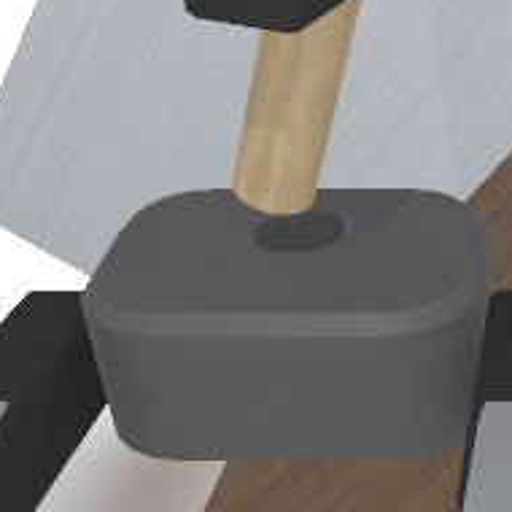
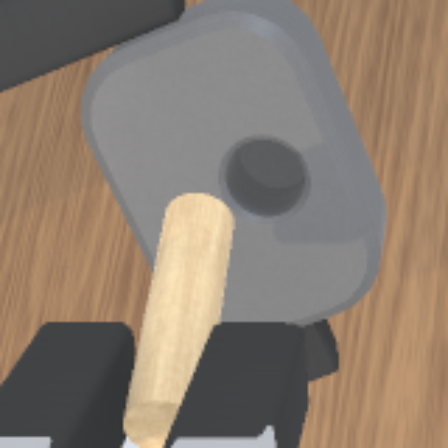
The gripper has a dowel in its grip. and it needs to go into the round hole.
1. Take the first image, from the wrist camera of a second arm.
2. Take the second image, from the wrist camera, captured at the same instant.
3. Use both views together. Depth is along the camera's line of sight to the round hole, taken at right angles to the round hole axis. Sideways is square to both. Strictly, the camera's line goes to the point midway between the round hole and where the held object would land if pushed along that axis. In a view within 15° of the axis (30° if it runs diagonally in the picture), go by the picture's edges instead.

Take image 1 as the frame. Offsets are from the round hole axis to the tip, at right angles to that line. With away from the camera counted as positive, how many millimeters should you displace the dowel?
6.5 mm

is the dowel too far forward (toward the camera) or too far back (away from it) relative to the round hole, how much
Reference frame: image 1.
too far forward, 6.5 mm

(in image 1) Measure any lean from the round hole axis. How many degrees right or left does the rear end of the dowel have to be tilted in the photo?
16.9° left.

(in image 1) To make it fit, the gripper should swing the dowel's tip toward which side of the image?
Right

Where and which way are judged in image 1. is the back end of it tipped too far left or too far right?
right

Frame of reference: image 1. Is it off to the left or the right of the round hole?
left

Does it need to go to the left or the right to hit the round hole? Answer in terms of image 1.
right

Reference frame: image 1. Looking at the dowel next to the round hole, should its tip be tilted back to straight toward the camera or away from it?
Its tip should be tilted back toward the camera.
